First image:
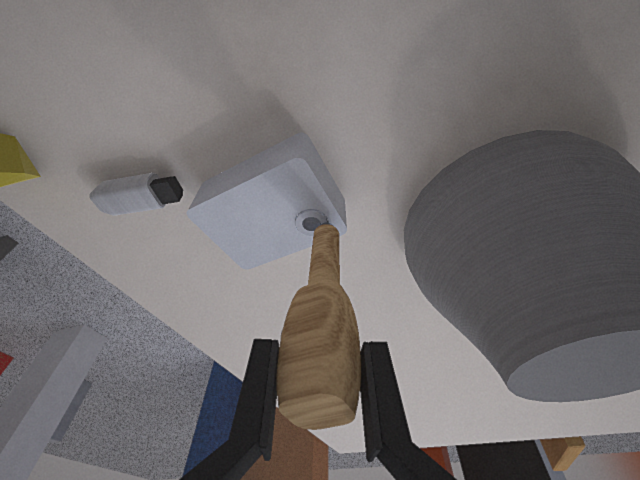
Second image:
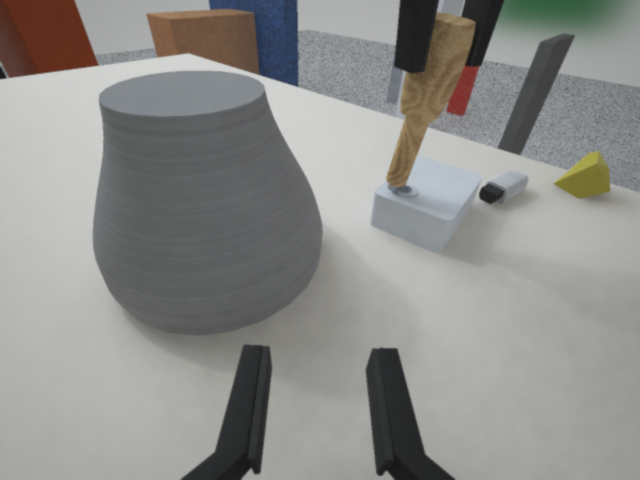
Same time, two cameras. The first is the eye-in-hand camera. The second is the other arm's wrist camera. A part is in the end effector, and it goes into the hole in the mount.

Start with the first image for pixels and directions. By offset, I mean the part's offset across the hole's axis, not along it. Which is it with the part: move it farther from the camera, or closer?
Move it closer to the camera, 1.6 mm.

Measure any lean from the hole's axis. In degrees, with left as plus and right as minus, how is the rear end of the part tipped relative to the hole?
+2°

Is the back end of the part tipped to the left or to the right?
left

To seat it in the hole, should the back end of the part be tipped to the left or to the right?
right

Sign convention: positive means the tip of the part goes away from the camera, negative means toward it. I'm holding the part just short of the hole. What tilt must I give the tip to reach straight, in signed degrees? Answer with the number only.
-8

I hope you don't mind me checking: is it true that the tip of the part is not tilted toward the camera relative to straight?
Yes

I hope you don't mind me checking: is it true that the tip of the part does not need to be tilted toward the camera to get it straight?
No

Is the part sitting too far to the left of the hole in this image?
No
